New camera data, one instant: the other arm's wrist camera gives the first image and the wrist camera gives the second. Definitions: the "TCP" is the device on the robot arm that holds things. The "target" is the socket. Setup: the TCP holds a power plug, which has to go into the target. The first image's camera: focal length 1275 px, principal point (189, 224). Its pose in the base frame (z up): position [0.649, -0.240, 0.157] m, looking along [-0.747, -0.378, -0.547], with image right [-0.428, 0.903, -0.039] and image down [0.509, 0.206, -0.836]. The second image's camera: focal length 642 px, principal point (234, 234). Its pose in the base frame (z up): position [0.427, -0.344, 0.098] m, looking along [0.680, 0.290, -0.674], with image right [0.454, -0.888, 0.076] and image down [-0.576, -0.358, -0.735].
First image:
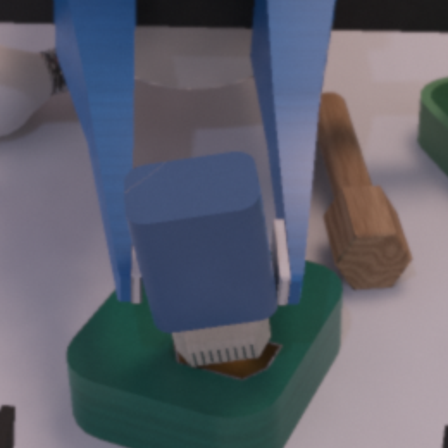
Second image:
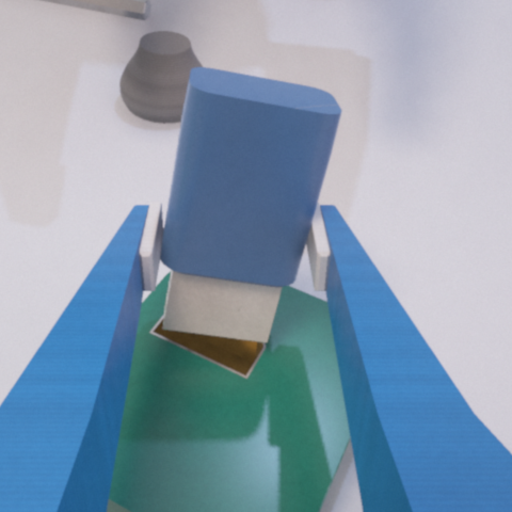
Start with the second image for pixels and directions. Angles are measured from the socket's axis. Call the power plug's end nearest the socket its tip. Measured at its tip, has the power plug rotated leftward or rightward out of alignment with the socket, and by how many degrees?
Leftward, 6°

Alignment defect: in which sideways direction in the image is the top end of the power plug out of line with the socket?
Right

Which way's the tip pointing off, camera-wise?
Toward the camera.

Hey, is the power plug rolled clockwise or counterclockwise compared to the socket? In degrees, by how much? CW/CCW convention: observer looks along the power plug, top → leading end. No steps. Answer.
Counterclockwise, 27°

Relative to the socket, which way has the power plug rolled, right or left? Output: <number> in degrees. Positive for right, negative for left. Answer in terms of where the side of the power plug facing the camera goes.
27
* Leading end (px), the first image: (223, 339)
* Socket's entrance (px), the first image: (223, 352)
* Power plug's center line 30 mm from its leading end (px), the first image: (198, 225)
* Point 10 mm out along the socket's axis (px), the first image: (221, 307)
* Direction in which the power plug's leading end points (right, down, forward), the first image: [0.15, 0.67, 0.73]
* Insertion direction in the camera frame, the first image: [0.04, 0.84, 0.55]
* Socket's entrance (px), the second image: (214, 330)
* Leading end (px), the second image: (214, 317)
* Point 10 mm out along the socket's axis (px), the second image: (217, 290)
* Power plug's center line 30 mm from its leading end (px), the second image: (251, 149)
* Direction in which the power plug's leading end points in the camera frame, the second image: [-0.19, 0.86, 0.46]
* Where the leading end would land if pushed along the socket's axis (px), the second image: (213, 329)
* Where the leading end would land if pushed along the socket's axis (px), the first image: (223, 352)
